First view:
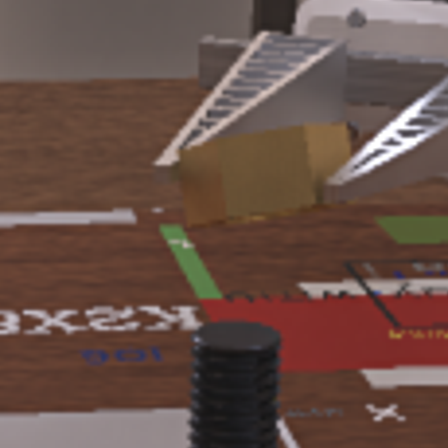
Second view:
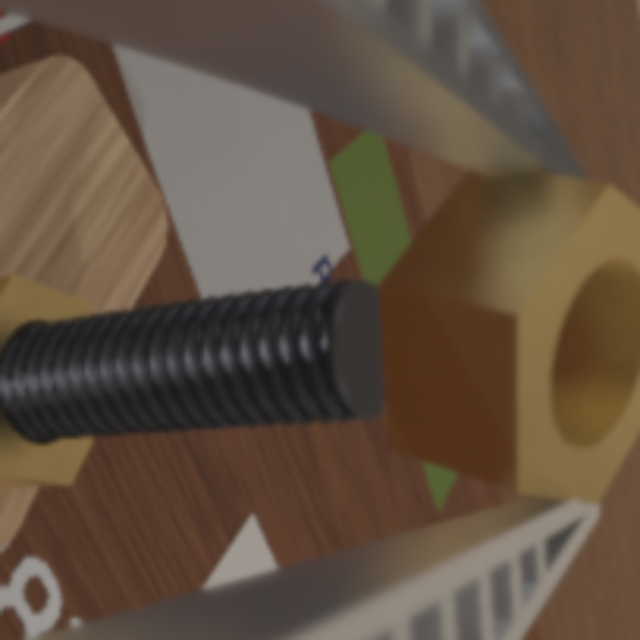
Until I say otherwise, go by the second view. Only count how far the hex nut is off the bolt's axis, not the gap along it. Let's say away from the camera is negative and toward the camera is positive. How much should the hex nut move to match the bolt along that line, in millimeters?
-16.5 mm
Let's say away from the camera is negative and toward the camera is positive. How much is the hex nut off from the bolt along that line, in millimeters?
+16.5 mm
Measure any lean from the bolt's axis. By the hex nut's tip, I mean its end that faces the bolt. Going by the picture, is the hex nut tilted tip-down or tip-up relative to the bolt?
tip-up
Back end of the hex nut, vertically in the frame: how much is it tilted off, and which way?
15°, down
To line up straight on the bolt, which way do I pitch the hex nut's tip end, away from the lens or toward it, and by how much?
Toward the lens, 14°
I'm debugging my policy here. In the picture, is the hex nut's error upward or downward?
Upward
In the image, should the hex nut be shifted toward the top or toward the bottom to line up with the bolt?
Toward the bottom
